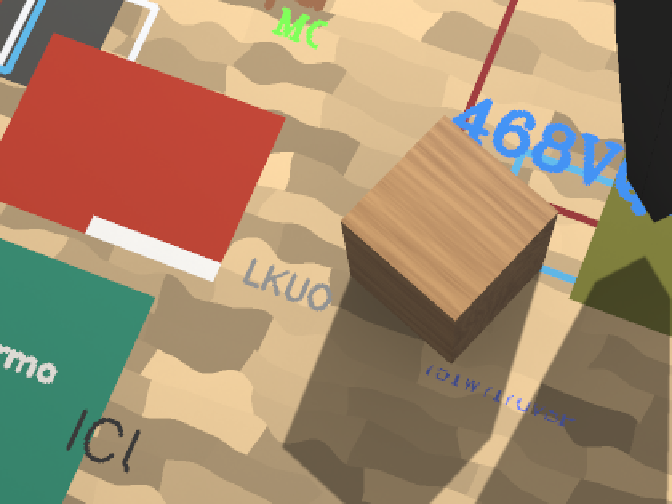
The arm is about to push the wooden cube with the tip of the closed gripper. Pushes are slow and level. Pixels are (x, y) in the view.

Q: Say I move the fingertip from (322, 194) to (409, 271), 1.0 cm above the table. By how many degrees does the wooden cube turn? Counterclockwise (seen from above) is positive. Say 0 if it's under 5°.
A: 25
